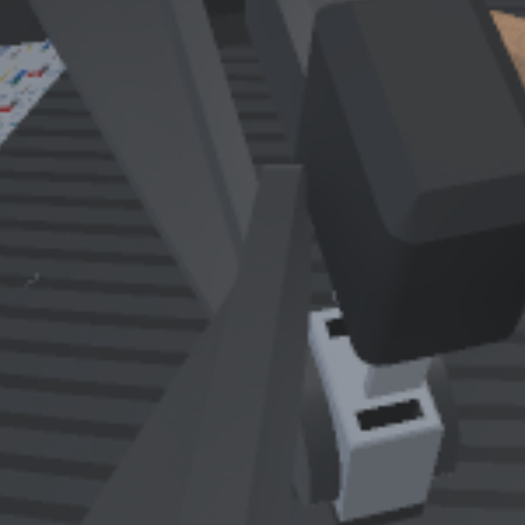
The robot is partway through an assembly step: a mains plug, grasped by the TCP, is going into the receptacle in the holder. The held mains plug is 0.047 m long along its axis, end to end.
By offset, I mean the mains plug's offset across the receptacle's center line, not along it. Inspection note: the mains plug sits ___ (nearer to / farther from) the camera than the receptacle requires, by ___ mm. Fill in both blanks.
Farther from, 1.7 mm

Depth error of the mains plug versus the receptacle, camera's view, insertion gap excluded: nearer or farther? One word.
farther

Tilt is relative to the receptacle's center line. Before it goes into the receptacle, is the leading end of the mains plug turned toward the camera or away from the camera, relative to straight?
away

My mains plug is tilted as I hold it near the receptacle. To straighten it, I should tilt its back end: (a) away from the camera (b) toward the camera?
a

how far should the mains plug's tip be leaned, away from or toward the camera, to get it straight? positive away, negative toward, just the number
-4°

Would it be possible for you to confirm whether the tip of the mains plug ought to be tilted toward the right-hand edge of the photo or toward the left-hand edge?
It ought to be tilted toward the right-hand edge.

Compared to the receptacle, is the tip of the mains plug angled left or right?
Left.

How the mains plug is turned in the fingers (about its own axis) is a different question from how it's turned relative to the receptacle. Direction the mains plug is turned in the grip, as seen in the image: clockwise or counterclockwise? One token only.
counterclockwise

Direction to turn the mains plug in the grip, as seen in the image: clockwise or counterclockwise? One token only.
clockwise
